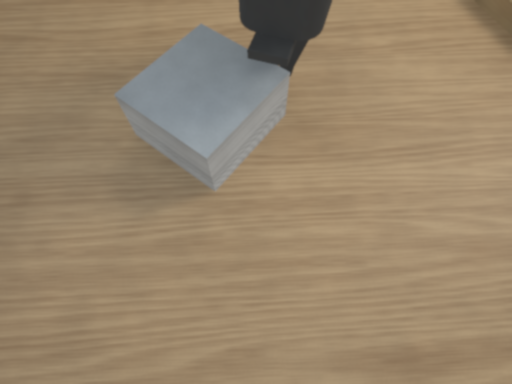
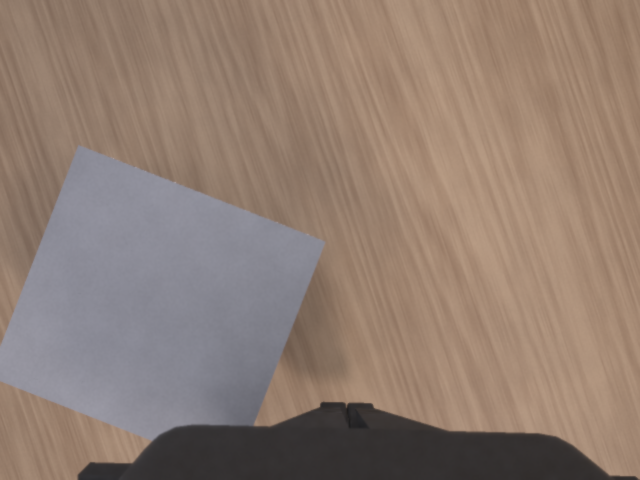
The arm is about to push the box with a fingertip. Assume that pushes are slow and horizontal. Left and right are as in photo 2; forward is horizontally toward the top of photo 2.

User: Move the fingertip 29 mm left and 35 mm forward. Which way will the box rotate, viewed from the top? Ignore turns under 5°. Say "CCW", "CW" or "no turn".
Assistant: CCW

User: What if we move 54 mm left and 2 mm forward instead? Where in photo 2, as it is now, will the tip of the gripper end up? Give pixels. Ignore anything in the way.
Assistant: (190, 407)
